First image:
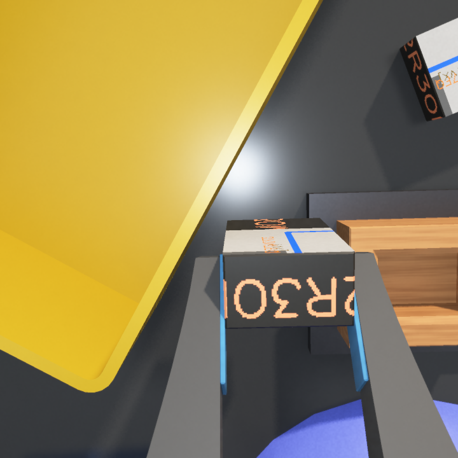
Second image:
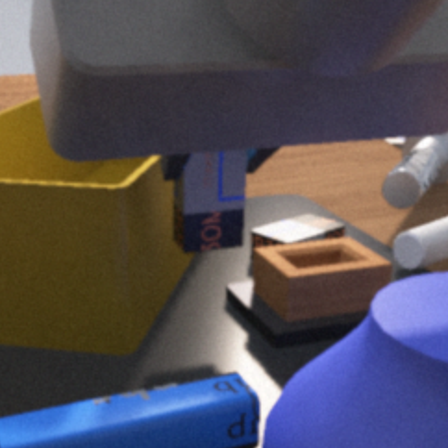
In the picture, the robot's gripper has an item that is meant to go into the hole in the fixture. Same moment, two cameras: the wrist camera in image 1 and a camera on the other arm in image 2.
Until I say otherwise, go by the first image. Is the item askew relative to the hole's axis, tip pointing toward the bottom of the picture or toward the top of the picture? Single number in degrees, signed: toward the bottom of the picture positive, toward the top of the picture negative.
-3

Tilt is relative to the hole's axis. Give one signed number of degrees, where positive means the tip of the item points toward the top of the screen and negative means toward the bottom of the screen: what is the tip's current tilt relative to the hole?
3

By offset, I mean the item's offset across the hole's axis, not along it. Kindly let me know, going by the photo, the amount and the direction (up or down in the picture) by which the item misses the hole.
Up, 11.1 mm

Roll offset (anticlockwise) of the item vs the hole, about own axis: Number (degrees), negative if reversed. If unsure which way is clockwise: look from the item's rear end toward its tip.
0

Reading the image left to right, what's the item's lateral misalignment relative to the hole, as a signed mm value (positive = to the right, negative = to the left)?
-39.6 mm
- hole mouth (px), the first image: (429, 286)
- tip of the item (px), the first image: (273, 245)
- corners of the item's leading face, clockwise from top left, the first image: (227, 220), (319, 217), (319, 270), (229, 272)
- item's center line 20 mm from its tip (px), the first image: (280, 265)
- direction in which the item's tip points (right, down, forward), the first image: [0.01, -0.18, 0.98]
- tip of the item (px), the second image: (207, 243)
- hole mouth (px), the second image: (321, 255)
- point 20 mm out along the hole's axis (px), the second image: (325, 201)
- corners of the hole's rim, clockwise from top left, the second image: (280, 252), (341, 244), (363, 258), (299, 267)
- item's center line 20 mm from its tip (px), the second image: (208, 189)
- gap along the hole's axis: 4.8 mm
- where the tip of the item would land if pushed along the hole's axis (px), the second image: (207, 256)
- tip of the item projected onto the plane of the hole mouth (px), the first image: (272, 242)
